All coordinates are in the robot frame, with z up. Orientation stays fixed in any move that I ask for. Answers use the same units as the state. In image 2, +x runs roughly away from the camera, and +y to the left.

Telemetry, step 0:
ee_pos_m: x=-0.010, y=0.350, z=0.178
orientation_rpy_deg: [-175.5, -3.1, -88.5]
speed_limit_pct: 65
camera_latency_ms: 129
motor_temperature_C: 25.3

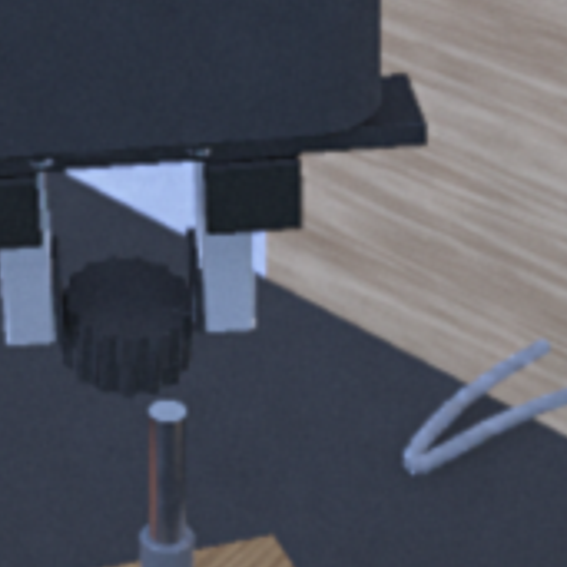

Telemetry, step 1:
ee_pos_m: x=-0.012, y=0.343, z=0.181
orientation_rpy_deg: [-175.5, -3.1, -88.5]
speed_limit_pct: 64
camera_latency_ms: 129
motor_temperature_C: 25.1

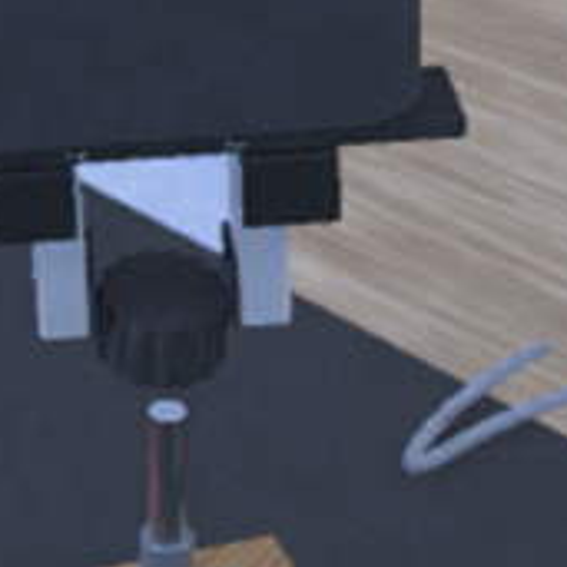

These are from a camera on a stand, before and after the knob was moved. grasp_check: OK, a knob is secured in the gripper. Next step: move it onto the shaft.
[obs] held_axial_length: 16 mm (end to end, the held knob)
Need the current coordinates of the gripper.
x=-0.012, y=0.343, z=0.181
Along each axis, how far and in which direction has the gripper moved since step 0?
x=-0.002, y=-0.007, z=0.003
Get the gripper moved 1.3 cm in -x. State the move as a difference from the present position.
x=-0.013, y=0.000, z=0.000
